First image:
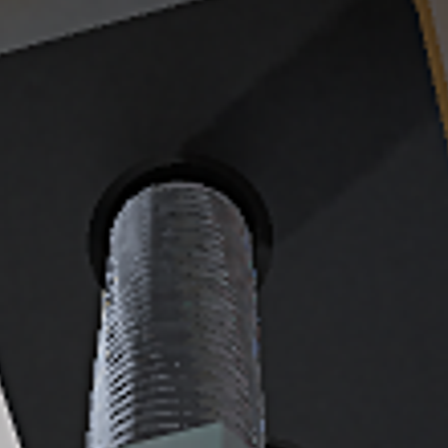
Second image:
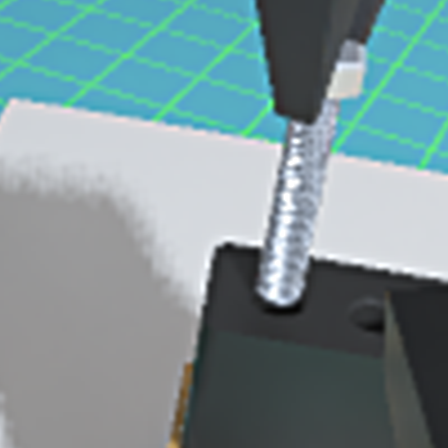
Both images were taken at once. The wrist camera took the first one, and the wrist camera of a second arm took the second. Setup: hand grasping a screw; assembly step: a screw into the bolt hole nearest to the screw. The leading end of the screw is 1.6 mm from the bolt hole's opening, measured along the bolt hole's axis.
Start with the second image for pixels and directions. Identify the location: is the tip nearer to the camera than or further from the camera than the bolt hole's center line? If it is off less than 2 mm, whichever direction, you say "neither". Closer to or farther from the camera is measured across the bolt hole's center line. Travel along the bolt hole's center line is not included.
neither
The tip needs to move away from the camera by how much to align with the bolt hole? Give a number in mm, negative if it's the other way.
-0.1
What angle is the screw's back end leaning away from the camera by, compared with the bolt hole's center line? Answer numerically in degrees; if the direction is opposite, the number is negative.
0
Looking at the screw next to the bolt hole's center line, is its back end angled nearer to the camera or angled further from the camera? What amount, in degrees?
0°
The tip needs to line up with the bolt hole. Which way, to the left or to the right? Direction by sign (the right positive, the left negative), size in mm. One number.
0.3
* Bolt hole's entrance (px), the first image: [180, 243]
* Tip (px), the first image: [180, 247]
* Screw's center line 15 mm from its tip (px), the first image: [178, 344]
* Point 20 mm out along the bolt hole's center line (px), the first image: [178, 373]
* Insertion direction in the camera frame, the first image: [0.03, -0.44, 0.90]
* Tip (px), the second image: [278, 290]
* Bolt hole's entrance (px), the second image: [278, 299]
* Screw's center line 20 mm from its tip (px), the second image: [297, 193]
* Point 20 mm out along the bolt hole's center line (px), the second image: [297, 202]
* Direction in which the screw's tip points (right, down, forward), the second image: [-0.12, 0.80, 0.59]
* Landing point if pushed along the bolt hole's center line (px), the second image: [276, 298]
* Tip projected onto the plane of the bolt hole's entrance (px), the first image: [181, 238]
